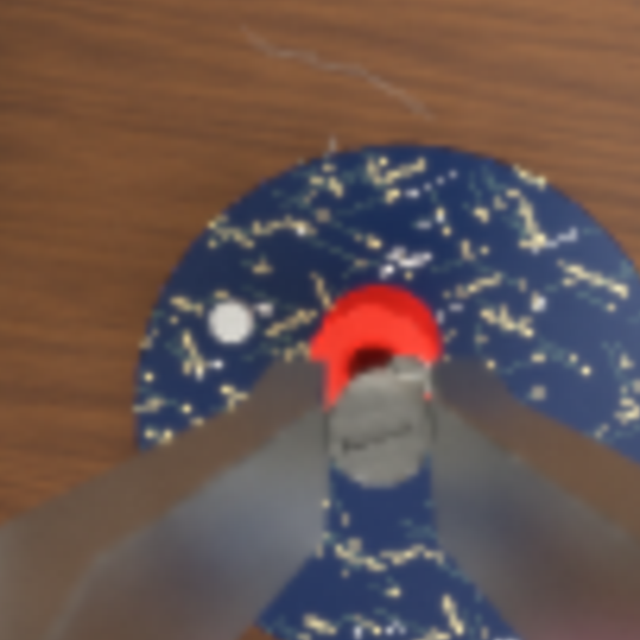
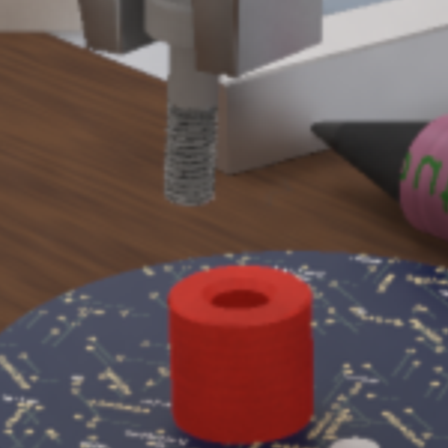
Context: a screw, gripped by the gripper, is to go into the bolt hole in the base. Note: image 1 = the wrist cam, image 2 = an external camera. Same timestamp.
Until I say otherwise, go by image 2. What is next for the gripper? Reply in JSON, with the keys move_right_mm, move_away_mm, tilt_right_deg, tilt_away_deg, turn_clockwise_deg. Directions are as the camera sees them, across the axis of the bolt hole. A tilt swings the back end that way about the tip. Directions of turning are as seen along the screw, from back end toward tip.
{"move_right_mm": 5.5, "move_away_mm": -1.8, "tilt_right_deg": -4, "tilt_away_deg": 4, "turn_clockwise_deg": 0}
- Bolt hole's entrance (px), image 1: (372, 372)
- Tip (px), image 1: (409, 376)
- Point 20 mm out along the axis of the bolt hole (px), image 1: (361, 414)
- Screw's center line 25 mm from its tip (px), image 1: (376, 434)
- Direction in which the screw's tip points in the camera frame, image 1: [0.16, -0.19, 0.97]
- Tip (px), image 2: (189, 195)
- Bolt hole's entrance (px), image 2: (239, 293)
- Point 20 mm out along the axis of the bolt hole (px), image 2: (235, 132)
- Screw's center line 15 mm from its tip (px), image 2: (193, 75)
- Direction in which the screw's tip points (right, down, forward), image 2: [-0.02, 0.84, 0.54]
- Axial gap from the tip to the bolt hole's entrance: 11.8 mm
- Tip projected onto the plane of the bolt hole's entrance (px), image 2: (192, 288)
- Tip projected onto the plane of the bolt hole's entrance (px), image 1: (413, 354)
